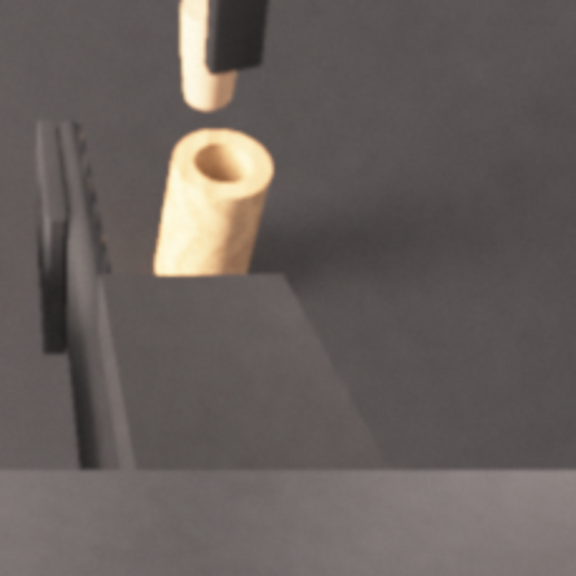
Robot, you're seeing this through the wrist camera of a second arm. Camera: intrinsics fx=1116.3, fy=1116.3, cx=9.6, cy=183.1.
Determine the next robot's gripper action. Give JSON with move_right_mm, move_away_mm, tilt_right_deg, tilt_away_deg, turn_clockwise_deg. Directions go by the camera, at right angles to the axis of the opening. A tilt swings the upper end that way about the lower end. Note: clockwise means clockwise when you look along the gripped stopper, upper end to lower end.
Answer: {"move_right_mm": 7.3, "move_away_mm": -15.7, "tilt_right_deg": 5, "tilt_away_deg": 3, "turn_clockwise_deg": 0}
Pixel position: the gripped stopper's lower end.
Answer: (208, 93)
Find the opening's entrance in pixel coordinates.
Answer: (222, 163)
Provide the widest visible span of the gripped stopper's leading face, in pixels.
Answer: 46 px
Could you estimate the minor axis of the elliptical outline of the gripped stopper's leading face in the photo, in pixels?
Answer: 30 px
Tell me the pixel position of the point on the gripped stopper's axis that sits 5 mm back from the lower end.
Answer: (209, 80)
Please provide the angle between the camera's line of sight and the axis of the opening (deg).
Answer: 47°
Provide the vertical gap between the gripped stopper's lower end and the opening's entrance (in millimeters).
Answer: 10 mm
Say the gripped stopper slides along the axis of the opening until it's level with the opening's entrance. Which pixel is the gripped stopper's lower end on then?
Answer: (203, 121)
